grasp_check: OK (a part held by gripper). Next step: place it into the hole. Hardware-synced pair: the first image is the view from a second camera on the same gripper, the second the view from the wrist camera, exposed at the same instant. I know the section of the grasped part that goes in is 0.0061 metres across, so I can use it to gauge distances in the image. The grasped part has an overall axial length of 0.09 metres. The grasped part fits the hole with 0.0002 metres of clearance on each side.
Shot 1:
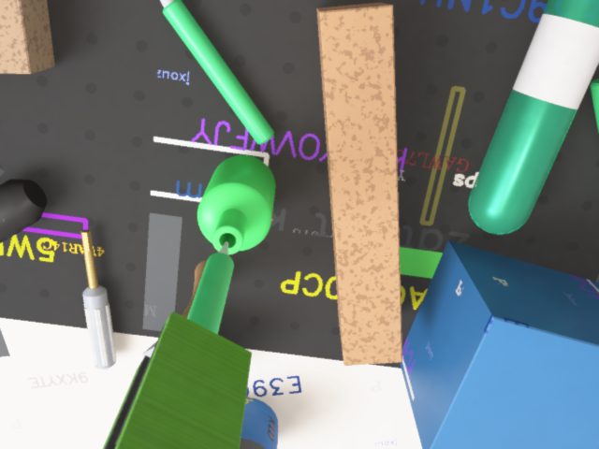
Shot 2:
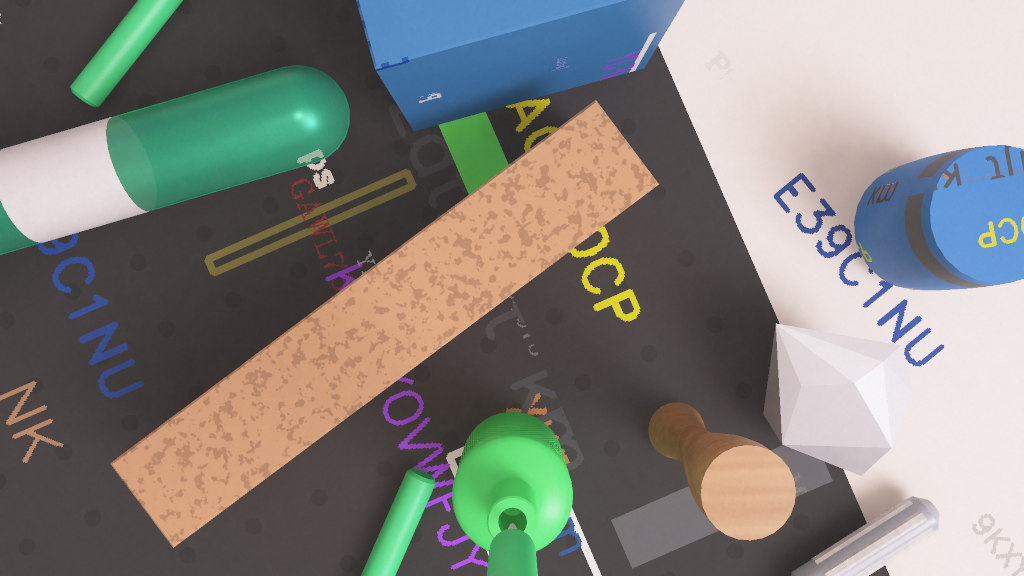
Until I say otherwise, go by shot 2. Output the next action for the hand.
It's lined up and straight, so push it straight in.
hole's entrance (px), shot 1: (227, 240)
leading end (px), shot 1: (226, 243)
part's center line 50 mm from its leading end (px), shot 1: (207, 309)
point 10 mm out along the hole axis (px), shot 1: (224, 251)
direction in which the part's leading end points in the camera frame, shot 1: [0.00, -0.37, 0.93]
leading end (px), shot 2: (512, 525)
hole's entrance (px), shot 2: (512, 522)
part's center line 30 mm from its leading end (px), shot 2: (512, 569)
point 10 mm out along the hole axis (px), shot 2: (512, 534)
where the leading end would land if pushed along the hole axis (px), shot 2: (512, 522)
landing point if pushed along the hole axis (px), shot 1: (227, 240)
